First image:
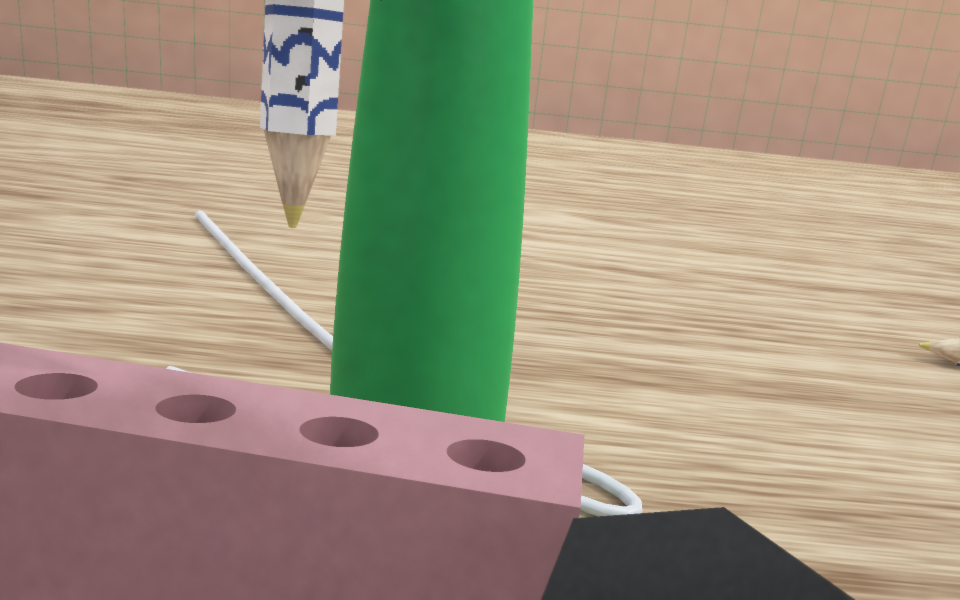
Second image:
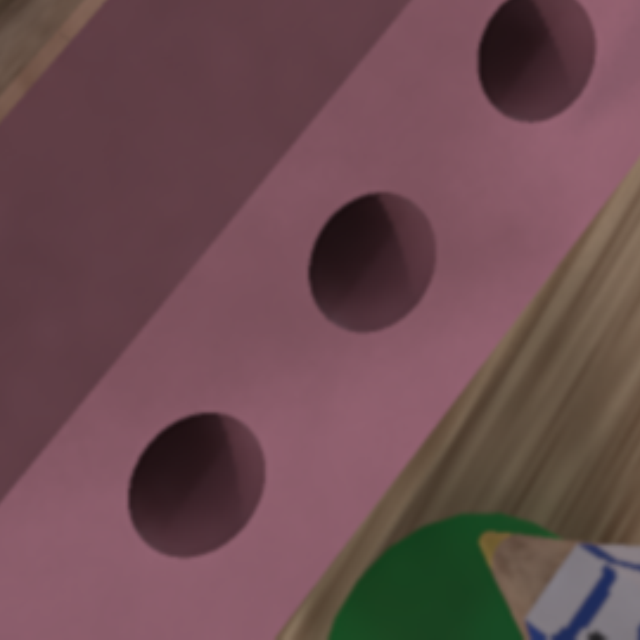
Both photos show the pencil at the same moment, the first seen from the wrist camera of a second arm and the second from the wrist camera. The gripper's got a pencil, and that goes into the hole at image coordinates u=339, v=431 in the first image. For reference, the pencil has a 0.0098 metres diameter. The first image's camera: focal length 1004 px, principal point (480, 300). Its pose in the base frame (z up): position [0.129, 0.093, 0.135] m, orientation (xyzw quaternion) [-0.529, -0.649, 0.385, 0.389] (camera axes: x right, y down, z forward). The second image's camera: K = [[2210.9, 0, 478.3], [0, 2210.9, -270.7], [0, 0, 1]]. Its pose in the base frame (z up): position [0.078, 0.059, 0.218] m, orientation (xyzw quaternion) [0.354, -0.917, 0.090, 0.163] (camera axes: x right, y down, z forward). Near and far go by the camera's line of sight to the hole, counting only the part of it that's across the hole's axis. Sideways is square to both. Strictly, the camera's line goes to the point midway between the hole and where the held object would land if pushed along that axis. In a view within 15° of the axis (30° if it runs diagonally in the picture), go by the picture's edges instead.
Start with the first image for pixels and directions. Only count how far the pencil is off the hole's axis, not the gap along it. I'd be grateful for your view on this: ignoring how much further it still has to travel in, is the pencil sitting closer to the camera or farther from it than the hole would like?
farther
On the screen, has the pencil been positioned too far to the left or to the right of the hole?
It has been positioned too far to the left.
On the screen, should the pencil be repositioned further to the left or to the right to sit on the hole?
It should be repositioned further to the right.
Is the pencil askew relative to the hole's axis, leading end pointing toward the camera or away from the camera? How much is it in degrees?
2° toward
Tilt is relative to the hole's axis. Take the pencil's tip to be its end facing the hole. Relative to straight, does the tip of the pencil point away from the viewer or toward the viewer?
toward
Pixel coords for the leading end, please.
(292, 227)
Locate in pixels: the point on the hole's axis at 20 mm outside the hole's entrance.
(353, 281)
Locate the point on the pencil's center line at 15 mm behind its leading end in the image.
(298, 108)
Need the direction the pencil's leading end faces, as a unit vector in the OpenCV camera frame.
[-0.09, 0.97, 0.22]
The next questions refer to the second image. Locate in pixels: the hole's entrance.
(197, 485)
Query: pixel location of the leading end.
(486, 540)
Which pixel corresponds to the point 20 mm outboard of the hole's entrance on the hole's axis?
(316, 603)
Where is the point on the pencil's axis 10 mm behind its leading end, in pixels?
(575, 605)
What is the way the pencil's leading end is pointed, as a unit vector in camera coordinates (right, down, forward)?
[-0.51, -0.06, 0.86]
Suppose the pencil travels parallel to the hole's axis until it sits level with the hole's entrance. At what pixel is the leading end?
(318, 404)
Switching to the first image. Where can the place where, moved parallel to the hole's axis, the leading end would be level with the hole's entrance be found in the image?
(278, 410)
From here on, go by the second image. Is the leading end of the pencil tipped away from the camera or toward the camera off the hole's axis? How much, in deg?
1° toward
